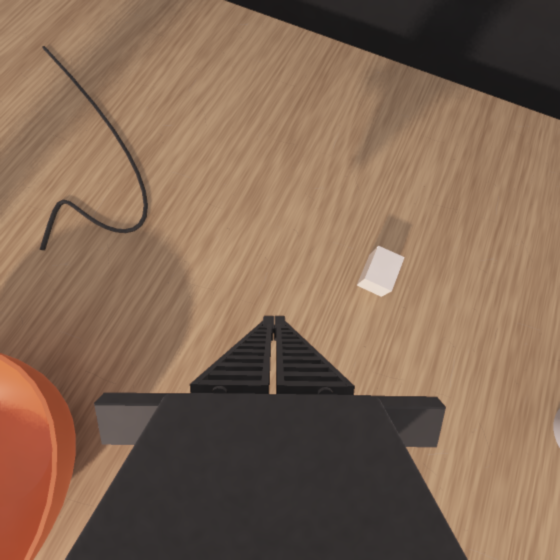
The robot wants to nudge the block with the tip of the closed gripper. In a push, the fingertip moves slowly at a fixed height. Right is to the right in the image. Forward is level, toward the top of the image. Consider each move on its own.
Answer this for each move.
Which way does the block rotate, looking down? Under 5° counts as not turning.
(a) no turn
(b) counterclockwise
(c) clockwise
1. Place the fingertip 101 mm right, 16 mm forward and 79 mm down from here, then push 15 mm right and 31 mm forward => b
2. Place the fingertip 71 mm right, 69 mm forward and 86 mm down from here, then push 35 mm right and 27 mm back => b
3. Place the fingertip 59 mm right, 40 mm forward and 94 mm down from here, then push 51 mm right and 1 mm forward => b
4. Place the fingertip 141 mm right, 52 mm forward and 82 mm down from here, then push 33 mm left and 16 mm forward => b
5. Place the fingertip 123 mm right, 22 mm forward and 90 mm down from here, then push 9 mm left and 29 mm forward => c
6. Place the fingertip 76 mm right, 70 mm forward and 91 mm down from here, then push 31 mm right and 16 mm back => b
